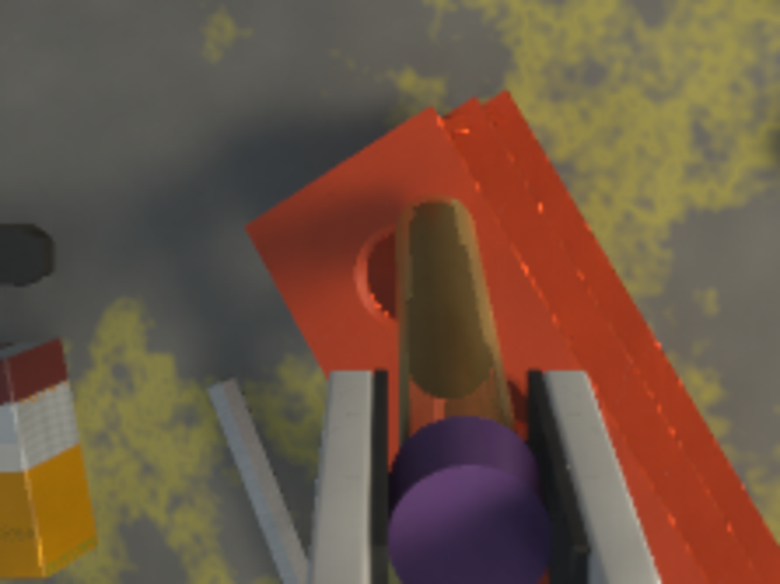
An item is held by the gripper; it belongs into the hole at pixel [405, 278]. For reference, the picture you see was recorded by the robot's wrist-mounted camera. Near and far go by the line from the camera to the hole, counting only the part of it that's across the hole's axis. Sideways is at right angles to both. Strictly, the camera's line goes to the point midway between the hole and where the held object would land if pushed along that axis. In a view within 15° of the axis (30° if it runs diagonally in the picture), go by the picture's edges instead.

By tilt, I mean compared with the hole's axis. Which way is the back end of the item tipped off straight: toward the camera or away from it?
The back end is tipped toward the camera.
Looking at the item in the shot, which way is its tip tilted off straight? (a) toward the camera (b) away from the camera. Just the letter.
b
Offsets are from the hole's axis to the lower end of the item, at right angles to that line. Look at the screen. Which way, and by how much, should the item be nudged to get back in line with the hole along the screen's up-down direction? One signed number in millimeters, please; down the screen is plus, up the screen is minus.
+5.5 mm
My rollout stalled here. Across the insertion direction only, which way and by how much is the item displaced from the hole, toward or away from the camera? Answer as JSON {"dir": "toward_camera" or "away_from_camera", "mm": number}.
{"dir": "toward_camera", "mm": 14.5}
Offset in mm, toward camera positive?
14.5 mm
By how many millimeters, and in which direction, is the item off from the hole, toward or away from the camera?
14.5 mm toward the camera
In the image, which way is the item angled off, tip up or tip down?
Tip up
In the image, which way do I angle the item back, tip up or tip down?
Tip down
